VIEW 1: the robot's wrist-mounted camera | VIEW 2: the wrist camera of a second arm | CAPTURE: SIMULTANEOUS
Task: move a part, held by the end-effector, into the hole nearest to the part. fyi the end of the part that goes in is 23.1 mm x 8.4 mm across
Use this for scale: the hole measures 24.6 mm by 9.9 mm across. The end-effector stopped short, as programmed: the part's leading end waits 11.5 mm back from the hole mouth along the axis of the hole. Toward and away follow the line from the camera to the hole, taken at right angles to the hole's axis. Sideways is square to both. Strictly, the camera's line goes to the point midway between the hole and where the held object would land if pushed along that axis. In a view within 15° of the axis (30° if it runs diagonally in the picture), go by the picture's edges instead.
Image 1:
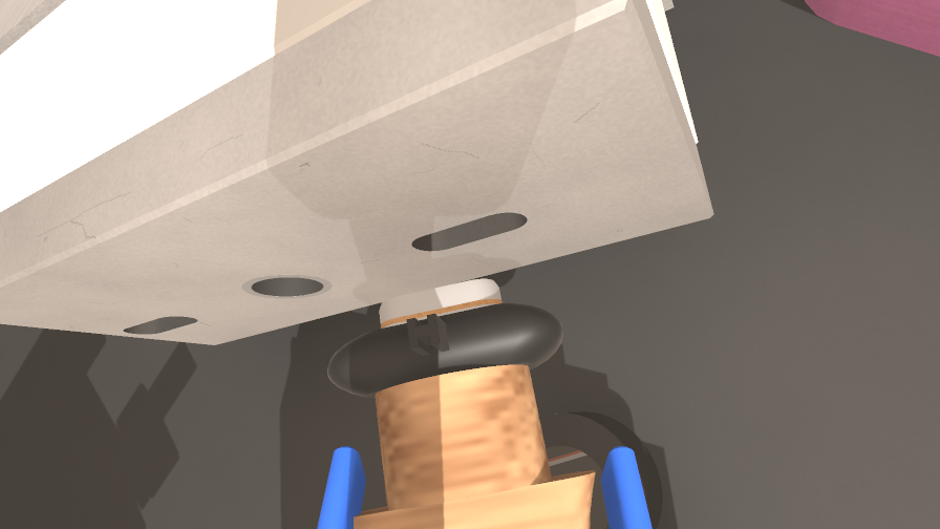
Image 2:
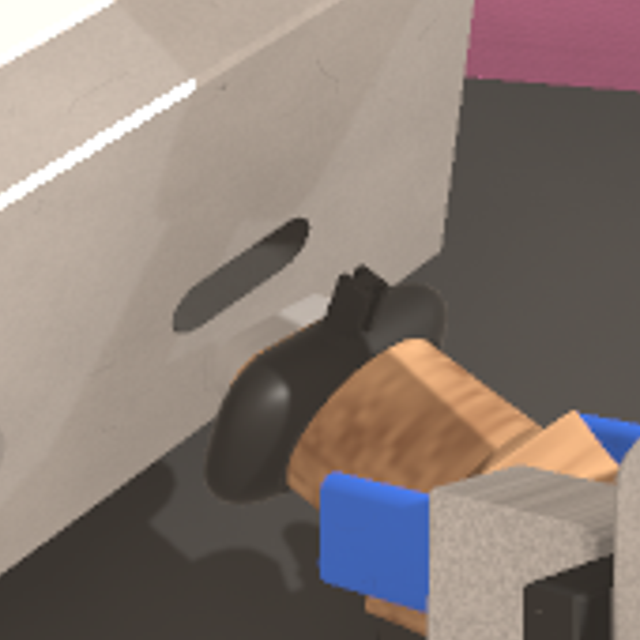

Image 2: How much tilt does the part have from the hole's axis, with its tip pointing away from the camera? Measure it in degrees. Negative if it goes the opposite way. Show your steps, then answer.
If it were straight, the part would be seen about 64° from end-on
It's seen about 67° from end-on
Its tail end leans 67 - 64 = 3° farther from the camera, so its tip points closer to the camera
=> -3

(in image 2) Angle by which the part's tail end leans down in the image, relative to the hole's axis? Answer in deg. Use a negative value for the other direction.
-4

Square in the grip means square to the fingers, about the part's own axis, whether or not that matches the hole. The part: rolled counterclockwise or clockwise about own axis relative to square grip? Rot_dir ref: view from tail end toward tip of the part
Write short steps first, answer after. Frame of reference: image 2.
Across its tip, its midline runs from (258,361) to (274,314)
Square in the fingers, that would run from (255,362) to (277,312)
So it's rolled about 9° counterclockwise
=> Counterclockwise

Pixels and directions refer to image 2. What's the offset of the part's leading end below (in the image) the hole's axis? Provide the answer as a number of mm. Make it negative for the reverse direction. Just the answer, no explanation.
4.0

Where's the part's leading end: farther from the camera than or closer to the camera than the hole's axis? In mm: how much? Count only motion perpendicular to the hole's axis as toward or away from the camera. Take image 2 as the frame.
Closer, 5.5 mm

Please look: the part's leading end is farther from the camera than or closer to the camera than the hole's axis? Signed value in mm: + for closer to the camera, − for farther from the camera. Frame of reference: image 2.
5.5

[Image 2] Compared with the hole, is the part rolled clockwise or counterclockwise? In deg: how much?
Clockwise, 20°
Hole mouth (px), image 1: (467,233)
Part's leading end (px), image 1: (438,294)
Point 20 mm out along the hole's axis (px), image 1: (478,334)
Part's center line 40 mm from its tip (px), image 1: (474,524)
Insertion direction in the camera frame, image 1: [-0.10, -0.95, 0.30]
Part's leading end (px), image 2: (266,338)
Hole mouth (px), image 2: (242,275)
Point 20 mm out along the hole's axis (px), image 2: (344,367)
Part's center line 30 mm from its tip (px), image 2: (444,479)
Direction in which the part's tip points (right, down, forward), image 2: [-0.74, -0.51, 0.45]
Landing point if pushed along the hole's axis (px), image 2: (208,284)
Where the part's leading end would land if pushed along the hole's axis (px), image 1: (433,237)

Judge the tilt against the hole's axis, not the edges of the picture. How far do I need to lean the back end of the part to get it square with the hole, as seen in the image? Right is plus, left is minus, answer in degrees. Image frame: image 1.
-4°

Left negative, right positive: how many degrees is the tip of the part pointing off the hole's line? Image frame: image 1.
-4°
